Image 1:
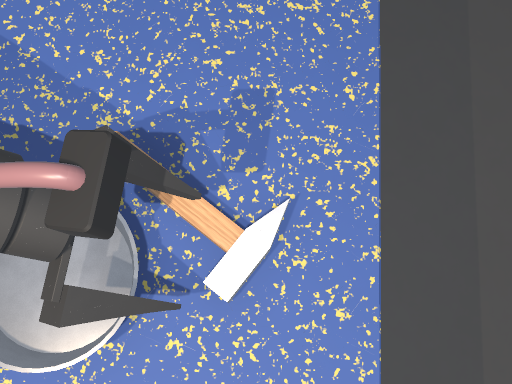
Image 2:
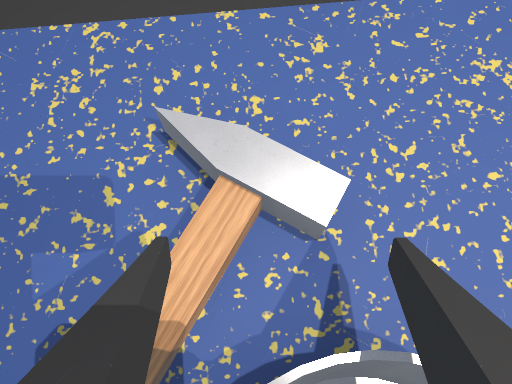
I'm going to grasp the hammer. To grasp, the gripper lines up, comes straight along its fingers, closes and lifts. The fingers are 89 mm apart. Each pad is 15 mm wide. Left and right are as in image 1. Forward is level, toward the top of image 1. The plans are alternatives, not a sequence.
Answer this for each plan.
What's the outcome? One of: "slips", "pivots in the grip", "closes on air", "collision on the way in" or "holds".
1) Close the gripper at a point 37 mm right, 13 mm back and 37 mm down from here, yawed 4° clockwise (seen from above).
collision on the way in
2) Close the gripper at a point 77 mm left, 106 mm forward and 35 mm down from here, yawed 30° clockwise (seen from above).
pivots in the grip
